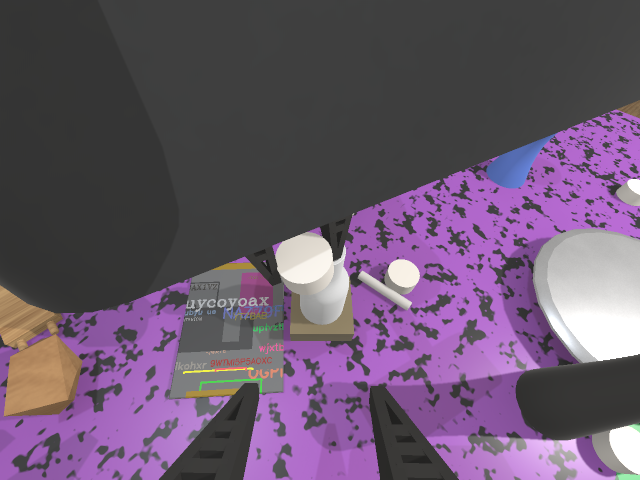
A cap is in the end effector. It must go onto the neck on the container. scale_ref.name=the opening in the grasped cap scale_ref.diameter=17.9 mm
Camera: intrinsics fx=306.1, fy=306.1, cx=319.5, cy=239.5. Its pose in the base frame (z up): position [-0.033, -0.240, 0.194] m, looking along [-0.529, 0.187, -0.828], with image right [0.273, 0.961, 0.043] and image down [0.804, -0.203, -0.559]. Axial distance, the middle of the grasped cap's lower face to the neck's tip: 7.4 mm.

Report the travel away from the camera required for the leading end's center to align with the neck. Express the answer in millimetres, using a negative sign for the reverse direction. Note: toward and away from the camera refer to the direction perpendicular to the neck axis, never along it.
15.1
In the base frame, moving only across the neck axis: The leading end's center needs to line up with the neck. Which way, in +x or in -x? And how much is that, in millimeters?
11.5 mm -x
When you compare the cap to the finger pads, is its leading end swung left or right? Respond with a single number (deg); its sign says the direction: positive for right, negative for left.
8.3
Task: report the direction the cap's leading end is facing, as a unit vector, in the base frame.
[-0.03, 0.14, -0.99]
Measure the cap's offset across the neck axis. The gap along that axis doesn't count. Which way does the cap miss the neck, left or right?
left
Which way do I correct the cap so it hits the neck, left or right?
right
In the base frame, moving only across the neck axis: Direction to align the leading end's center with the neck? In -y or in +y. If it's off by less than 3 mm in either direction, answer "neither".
+y
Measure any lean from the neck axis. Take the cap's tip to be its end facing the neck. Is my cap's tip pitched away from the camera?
Yes.
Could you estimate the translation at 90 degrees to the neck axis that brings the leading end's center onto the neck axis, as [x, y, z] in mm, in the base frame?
[-11.5, 12.8, 0.0]
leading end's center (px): (307, 270)
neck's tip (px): (328, 249)
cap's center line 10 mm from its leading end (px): (304, 259)
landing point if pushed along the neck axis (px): (307, 278)
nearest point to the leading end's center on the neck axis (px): (329, 240)
